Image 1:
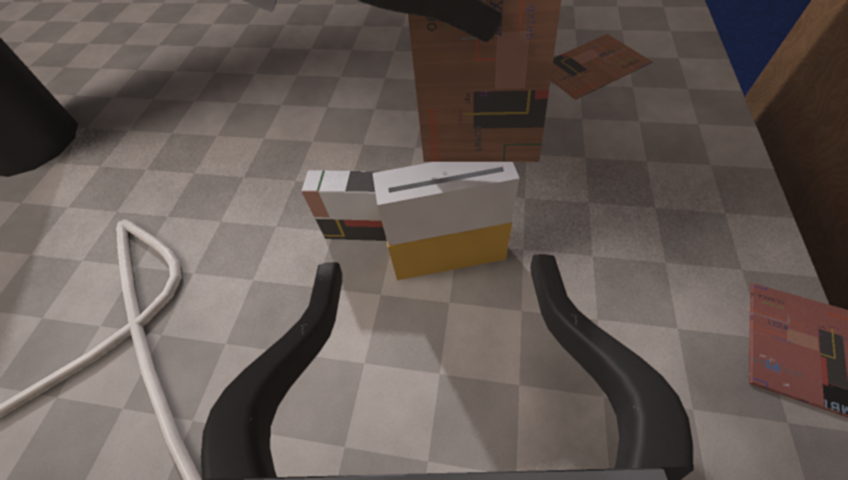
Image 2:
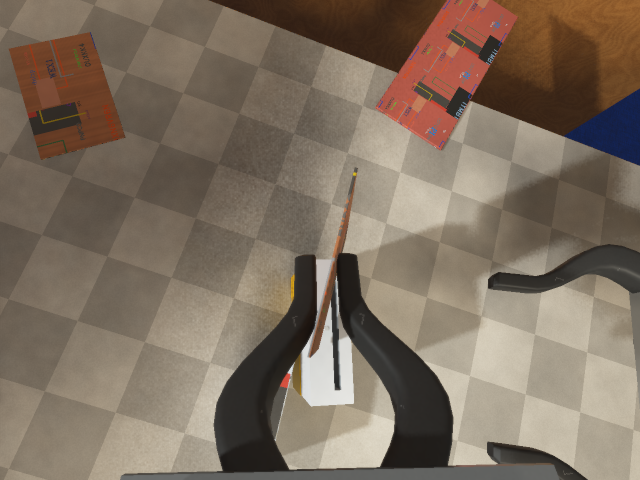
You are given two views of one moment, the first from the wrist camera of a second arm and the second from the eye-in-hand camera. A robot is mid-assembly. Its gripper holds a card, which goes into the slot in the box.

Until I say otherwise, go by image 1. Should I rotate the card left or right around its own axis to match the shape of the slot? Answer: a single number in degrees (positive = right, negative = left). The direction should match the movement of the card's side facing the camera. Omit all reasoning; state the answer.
16
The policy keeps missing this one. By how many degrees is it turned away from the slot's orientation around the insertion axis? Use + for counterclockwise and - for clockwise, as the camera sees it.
-16°
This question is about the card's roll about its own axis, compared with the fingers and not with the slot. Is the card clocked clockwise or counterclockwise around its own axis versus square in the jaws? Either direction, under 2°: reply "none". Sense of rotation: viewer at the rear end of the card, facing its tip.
clockwise
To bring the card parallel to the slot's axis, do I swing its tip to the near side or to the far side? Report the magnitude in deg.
11° to the far side
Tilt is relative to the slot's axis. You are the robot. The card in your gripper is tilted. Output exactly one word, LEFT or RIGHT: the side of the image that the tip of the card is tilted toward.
RIGHT
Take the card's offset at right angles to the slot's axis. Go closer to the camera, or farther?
Closer.
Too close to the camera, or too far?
Too far.
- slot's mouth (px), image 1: [446, 179]
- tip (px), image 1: [480, 161]
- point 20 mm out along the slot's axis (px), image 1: [445, 148]
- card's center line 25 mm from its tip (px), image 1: [480, 112]
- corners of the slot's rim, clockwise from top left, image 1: [388, 187], [502, 166], [504, 171], [388, 193]
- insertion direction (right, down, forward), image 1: [0.07, 0.55, 0.83]
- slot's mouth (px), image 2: [335, 328]
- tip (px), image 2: [331, 291]
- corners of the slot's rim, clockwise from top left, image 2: [329, 270], [336, 270], [341, 390], [334, 390]
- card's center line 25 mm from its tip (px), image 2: [332, 285]
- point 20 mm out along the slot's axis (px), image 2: [344, 327]
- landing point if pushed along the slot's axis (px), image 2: [329, 292]
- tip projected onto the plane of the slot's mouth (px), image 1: [479, 169]
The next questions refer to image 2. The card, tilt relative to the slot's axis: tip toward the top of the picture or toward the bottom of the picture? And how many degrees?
1° down
